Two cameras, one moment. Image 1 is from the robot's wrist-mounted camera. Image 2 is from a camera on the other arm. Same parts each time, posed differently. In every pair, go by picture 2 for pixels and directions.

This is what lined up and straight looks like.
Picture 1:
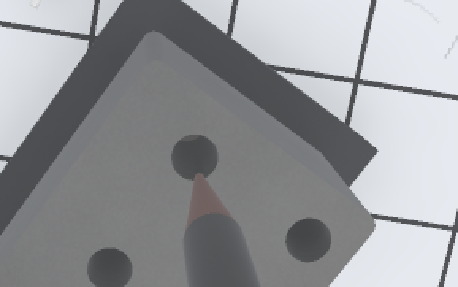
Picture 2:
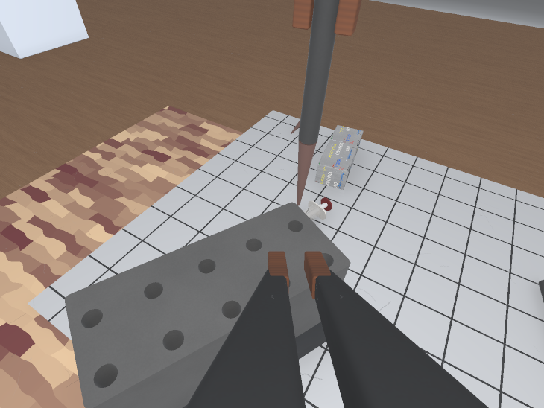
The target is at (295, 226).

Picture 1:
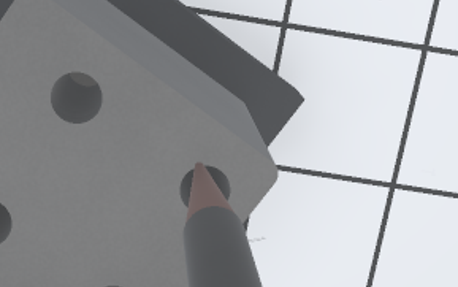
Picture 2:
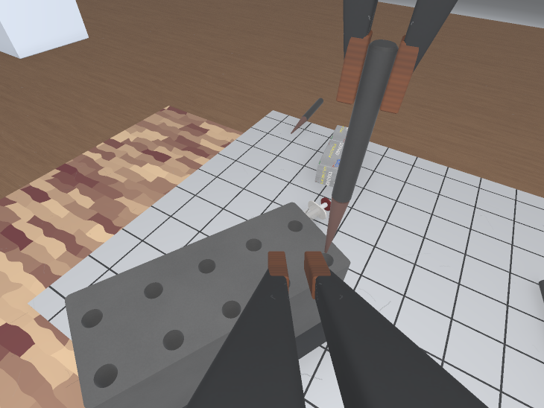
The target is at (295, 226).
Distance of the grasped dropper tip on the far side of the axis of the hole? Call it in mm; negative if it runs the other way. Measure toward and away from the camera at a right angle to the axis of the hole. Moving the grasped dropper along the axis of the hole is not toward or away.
-17.5
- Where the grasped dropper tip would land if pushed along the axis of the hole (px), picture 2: (325, 252)
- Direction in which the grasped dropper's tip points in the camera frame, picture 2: [-0.03, 0.68, 0.74]

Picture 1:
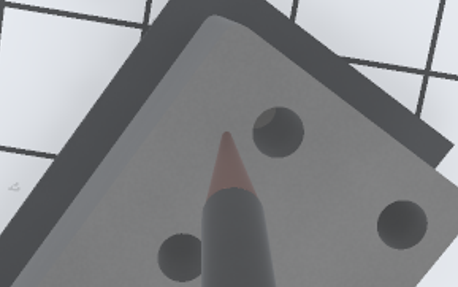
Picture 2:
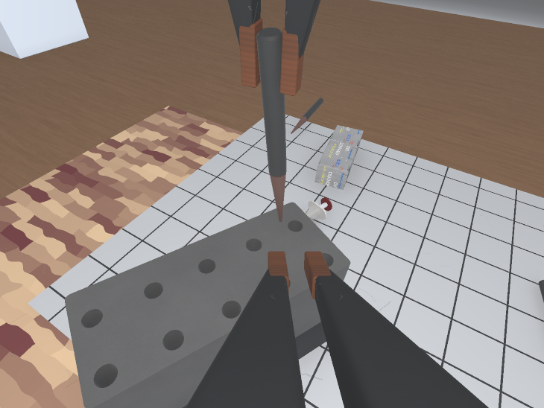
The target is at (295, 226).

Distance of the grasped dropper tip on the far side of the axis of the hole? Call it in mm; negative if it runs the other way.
2.2
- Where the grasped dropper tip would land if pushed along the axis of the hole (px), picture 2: (280, 221)
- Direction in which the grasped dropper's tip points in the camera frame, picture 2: [0.07, 0.59, 0.80]
